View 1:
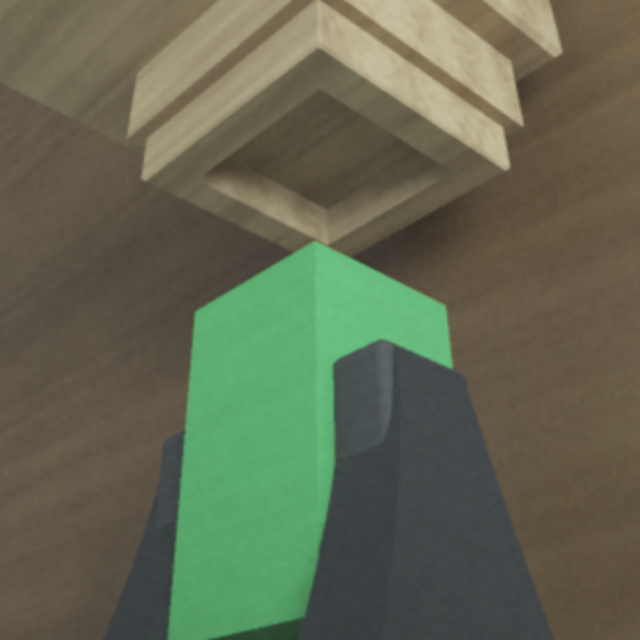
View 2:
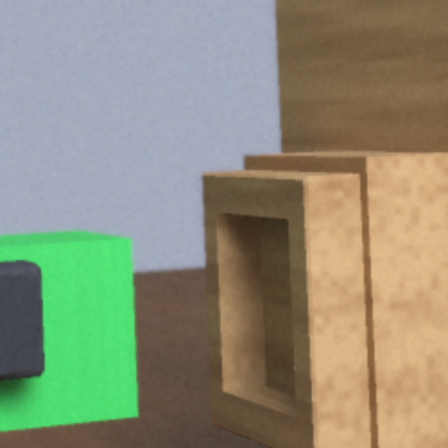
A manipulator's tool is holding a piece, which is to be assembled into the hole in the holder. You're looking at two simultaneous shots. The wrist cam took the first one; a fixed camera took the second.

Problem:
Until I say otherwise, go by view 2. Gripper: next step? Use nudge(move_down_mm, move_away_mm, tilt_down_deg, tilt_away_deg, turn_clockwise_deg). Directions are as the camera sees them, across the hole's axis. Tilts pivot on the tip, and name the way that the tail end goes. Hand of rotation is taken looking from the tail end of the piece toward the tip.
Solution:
nudge(0.4, -0.9, 0, 0, 0)
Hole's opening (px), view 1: [324, 175]
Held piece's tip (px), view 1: [319, 308]
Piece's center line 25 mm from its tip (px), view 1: [322, 530]
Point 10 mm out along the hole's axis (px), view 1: [325, 240]
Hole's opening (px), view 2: [254, 309]
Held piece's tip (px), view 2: [107, 318]
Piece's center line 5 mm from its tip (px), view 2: [68, 322]
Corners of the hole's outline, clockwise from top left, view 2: [216, 212], [288, 219], [296, 417], [223, 391]
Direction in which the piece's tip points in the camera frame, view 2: [0.92, -0.02, 0.38]
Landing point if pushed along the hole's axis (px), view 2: [251, 306]
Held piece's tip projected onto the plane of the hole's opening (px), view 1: [318, 178]
